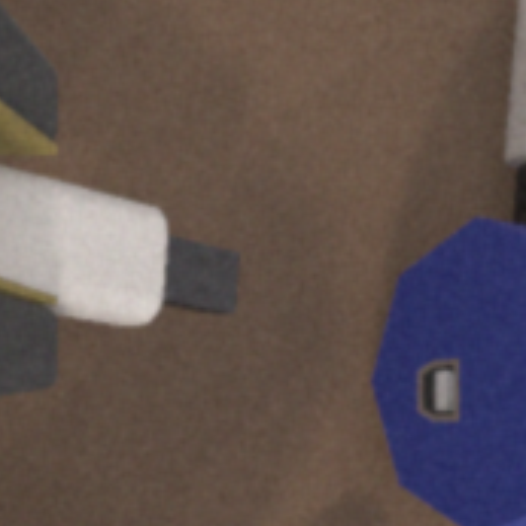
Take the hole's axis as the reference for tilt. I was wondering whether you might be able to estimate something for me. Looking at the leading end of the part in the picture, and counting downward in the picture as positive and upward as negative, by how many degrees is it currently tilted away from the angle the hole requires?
+5°

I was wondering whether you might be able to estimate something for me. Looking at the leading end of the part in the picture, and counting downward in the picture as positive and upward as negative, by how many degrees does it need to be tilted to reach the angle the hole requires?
-5°

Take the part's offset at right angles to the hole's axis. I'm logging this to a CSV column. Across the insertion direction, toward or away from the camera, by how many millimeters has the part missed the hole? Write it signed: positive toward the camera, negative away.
2.3

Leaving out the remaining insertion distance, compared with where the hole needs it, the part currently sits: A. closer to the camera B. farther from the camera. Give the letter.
A

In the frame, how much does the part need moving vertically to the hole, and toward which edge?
13.5 mm, toward the bottom edge

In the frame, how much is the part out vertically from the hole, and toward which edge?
13.5 mm, toward the top edge

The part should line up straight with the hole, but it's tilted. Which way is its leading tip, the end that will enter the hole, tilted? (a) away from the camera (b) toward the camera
a
